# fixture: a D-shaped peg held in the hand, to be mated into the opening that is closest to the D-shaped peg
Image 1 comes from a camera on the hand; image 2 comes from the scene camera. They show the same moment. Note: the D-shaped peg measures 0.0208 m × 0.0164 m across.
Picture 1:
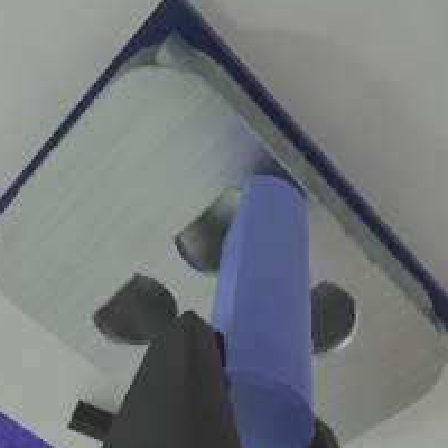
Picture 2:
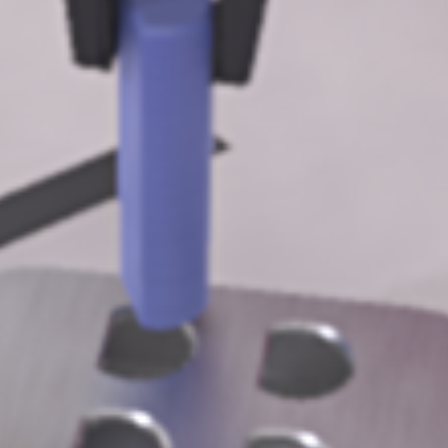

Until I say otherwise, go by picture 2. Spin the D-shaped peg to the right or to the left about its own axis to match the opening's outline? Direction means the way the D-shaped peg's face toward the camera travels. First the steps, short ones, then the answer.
Across its leading end, its midline runs from (125, 305) to (191, 293)
Matched to the opening, that would run from (125, 295) to (192, 303)
So it's rolled about 25° to the right
Final answer: left
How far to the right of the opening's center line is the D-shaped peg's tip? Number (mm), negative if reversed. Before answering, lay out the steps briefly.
Leading end at (158, 299), opening at (138, 342)
Gap along the axis ≈ 3.1 mm
Pushed straight in, it lands at (158, 311)
Its miss has a component of 19.7 px to the right
Scale that way ≈ 4.91 px/mm
Offset = 19.7 / 4.91 = 4.0 mm
Final answer: 4.0
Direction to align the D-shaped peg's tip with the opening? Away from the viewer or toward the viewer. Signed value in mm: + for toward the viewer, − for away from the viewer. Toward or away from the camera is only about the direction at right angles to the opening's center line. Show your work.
Picture 2: leading end at (158, 299), opening at (138, 342)
Picture 1: leading end at (261, 218), opening at (222, 234)
Let g be the gap along the axis, d the offset away from picture 2's camera, and s the offset to the right in picture 2
s ≈ 4.0 mm
In picture 2 it looks 8.7 mm out along the axis: 0.76 g + 0.65 d = 8.7
In picture 1 it looks -4.9 mm out along the axis: 0.45 g - 0.8 d + 0.39 s = -4.9
Solving: g = 3.1 mm, d = 9.8 mm
Final answer: 9.8
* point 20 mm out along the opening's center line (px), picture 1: (215, 276)
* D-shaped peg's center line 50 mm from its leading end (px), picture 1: (250, 346)
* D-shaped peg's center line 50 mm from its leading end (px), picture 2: (159, 98)
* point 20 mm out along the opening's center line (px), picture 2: (138, 265)
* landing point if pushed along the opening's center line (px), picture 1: (261, 212)
